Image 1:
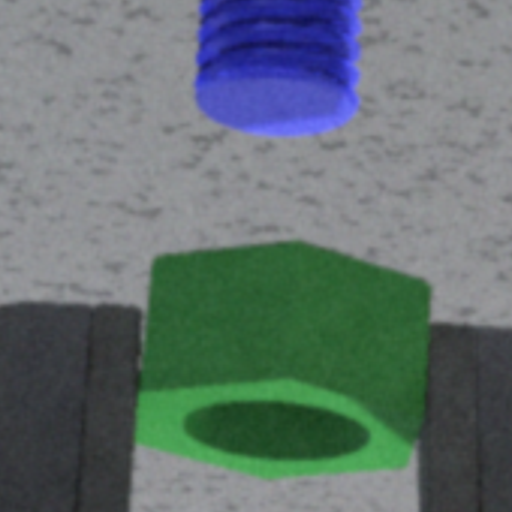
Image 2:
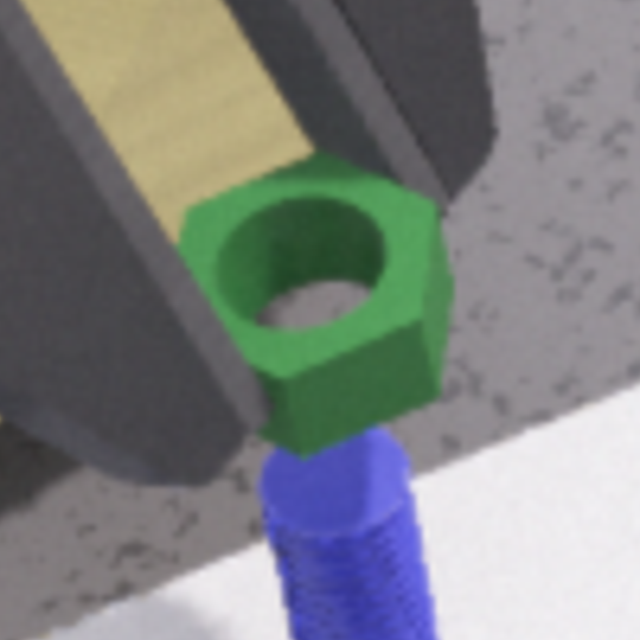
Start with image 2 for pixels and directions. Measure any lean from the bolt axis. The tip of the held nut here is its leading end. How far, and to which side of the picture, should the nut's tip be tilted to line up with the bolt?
2° to the left
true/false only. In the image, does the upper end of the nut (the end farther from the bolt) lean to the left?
true
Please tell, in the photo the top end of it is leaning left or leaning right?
left
